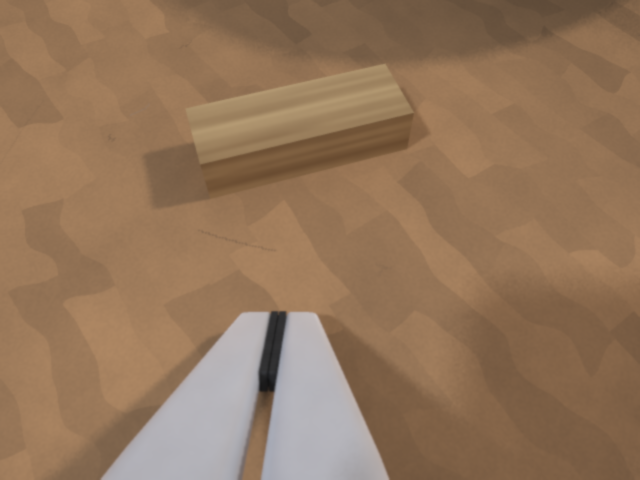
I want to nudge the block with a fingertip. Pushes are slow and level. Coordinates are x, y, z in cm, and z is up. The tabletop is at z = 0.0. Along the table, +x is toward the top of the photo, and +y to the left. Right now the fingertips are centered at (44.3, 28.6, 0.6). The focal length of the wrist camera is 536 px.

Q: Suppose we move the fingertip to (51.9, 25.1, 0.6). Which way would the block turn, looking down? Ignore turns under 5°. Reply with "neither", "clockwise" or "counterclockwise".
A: counterclockwise

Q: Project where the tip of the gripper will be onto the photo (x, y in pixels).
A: (407, 83)

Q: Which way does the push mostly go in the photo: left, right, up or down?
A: up

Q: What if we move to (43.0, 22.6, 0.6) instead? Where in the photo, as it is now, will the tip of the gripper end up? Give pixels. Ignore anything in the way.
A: (565, 374)

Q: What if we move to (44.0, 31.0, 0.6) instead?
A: (167, 333)

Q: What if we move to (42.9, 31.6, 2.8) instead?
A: (92, 338)

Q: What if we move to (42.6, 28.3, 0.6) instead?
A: (288, 398)

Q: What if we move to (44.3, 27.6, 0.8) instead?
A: (324, 314)

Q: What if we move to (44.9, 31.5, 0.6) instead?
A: (153, 296)
